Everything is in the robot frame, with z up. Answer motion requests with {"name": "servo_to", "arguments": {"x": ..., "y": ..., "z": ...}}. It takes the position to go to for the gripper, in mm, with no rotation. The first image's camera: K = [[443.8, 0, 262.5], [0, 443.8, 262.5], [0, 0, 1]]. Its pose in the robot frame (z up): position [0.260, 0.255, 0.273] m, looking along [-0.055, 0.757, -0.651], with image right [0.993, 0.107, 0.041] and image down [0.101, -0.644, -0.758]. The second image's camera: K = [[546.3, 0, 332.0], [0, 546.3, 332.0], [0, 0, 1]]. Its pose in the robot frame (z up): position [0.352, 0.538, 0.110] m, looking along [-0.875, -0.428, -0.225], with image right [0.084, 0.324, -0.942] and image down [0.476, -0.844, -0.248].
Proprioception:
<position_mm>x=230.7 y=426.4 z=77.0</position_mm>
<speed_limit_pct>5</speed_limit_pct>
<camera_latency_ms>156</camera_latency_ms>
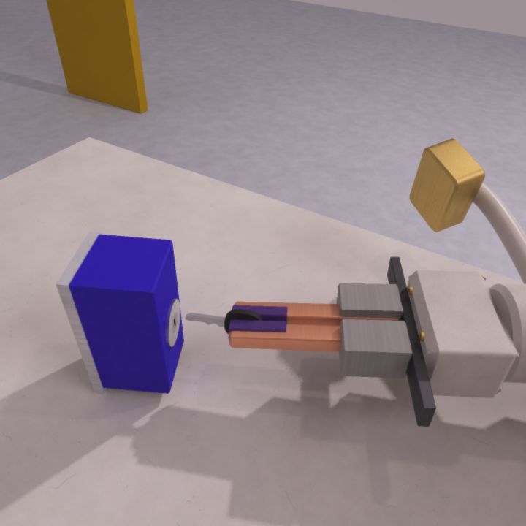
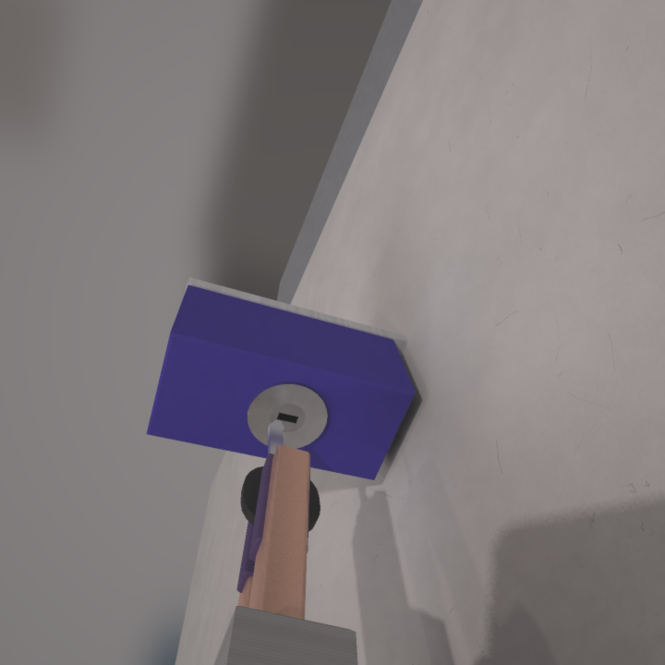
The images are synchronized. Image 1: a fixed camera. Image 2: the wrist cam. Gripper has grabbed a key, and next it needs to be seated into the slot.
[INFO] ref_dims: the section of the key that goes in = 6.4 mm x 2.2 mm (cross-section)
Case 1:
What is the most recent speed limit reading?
5%
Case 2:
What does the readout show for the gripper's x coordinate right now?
230.7 mm
